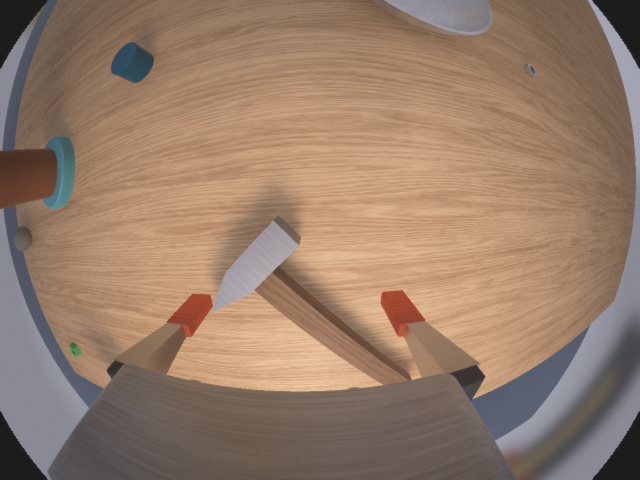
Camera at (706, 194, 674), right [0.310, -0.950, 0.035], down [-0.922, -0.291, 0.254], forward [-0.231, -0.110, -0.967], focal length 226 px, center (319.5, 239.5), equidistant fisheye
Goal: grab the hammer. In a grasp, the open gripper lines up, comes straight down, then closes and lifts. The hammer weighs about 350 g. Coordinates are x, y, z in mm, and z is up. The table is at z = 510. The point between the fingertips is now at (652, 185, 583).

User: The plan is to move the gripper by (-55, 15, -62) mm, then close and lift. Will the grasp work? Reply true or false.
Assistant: false

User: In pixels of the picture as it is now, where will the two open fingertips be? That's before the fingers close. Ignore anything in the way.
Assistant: (218, 311) and (314, 312)
